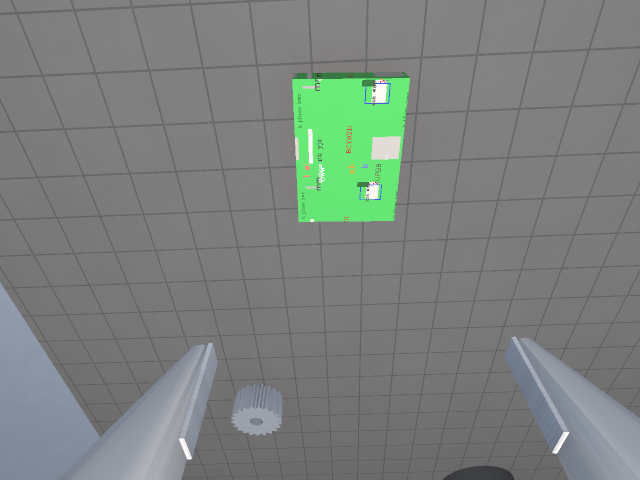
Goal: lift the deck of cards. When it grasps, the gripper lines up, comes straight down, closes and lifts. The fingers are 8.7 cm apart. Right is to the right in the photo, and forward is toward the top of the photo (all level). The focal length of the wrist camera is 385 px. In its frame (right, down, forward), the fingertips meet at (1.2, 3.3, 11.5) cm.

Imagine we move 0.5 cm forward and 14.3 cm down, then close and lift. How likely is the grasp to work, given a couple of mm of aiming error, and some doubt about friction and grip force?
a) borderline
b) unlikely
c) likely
c

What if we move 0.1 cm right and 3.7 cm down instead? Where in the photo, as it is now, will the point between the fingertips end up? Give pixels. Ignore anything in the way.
(353, 272)

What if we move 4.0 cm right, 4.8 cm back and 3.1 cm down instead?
(440, 368)

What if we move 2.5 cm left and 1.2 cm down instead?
(280, 321)

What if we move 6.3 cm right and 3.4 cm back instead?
(536, 415)

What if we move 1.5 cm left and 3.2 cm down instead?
(311, 281)

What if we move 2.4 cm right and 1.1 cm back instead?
(434, 373)

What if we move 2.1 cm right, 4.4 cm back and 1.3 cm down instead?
(404, 400)
